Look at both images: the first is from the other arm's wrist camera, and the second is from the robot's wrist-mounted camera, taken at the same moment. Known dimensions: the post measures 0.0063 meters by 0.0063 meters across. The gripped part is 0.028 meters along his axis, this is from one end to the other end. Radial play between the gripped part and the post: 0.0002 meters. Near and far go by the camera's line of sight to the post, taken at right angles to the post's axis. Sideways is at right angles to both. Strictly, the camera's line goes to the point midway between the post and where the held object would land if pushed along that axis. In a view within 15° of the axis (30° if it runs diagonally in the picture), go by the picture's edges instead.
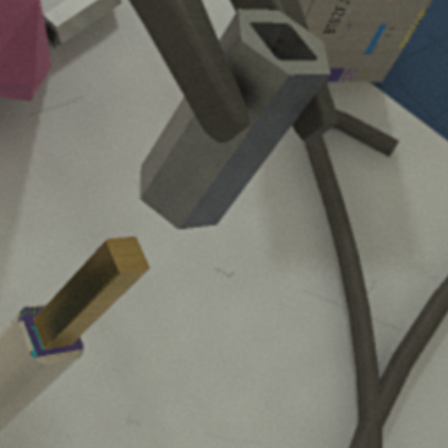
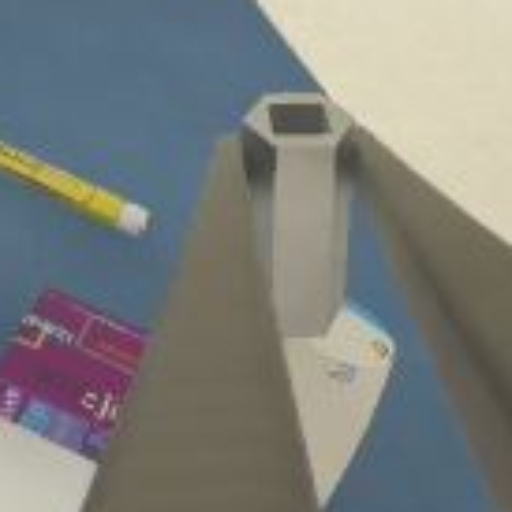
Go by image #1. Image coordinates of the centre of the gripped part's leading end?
[177, 196]
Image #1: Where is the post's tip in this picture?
[128, 254]
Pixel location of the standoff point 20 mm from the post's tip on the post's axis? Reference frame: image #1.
[195, 185]
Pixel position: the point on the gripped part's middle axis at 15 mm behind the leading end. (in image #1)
[229, 120]
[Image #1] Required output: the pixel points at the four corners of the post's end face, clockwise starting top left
[105, 238], [136, 235], [150, 269], [119, 273]
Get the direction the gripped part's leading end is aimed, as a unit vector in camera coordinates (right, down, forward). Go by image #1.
[-0.33, 0.66, 0.67]
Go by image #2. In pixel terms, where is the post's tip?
[243, 477]
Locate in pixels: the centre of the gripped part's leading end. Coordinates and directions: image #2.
[291, 306]
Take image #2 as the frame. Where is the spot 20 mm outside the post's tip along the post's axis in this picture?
[237, 347]
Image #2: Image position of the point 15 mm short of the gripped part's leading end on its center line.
[295, 210]
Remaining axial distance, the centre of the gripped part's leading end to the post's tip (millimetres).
23.0 mm
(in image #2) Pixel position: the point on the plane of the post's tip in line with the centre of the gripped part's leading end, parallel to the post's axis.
[295, 454]
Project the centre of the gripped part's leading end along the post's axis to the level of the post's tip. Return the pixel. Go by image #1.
[99, 277]
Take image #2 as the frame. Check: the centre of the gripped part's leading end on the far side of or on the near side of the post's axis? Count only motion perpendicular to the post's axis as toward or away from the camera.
far side
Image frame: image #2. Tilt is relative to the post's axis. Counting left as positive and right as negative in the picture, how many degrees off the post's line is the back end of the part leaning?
-2.8°
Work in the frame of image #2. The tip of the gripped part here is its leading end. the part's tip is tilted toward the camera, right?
no
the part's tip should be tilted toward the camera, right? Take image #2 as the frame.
yes
